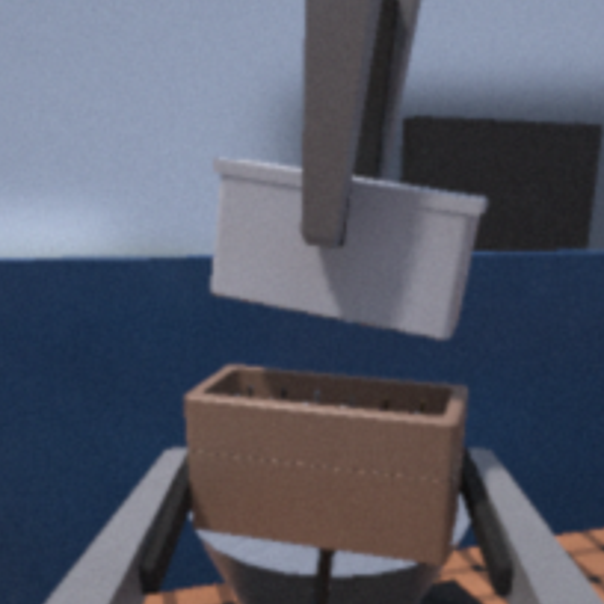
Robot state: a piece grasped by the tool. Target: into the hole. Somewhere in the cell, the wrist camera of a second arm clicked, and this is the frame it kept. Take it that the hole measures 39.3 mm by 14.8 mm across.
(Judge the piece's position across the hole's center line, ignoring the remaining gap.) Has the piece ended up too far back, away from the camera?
Yes
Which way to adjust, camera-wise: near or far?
Near.
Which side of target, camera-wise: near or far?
Far.
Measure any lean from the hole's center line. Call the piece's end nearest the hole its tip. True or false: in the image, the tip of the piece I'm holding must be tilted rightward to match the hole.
True
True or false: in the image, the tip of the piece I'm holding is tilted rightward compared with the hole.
False
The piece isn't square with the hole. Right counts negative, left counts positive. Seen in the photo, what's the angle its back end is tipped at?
-7°
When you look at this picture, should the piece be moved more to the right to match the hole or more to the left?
left
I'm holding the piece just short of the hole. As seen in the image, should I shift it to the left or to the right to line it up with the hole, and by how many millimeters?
To the left, 1 mm
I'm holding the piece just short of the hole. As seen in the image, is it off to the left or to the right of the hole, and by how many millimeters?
To the right, 1 mm
